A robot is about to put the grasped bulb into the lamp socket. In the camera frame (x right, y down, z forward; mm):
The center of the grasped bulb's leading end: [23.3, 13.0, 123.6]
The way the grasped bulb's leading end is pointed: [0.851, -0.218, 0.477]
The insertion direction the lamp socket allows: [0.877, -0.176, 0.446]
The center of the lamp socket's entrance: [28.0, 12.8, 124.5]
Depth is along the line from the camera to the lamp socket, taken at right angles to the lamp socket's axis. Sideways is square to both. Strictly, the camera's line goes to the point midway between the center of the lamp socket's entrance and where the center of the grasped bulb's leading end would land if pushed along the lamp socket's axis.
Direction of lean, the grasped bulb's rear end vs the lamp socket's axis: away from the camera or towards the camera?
Towards

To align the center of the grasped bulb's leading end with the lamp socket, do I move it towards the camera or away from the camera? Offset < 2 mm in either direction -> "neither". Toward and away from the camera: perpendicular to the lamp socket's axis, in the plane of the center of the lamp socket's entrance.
neither

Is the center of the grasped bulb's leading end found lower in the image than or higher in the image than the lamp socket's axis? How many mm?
Higher, 1 mm

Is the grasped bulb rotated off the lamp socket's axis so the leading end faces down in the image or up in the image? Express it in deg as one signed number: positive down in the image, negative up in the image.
-3
